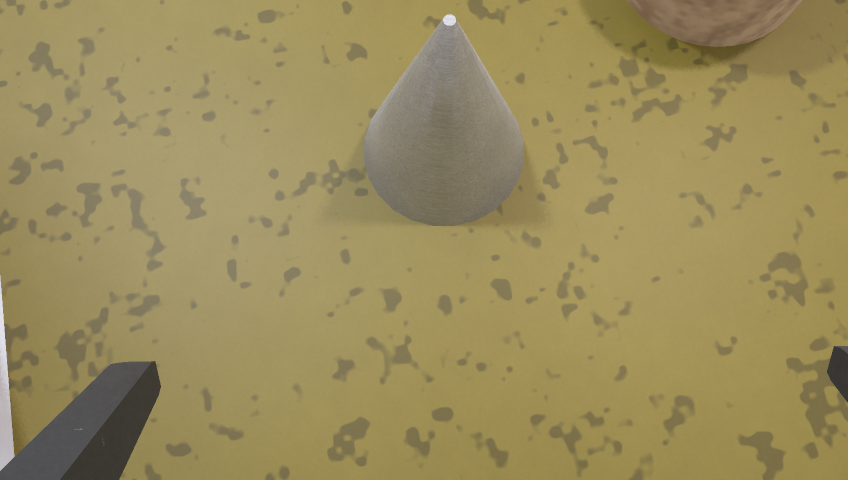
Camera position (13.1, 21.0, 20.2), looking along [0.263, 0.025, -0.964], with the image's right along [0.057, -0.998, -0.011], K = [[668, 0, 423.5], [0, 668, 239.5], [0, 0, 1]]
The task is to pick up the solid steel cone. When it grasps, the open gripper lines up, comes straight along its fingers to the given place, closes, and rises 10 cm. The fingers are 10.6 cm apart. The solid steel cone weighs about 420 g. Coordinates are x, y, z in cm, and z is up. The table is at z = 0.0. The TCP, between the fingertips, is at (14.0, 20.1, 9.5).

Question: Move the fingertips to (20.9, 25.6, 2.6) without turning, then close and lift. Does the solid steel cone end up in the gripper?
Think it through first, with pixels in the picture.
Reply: Open fingertips: (100, 135) and (470, 126)
Their height above the table: 2.6 cm
Way in: a finger hits the solid steel cone at (474, 131).
Answer: No.

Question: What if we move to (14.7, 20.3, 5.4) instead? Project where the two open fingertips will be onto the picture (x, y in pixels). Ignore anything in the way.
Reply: (227, 352) and (711, 341)

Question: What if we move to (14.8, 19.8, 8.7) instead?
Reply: (201, 330) and (815, 316)
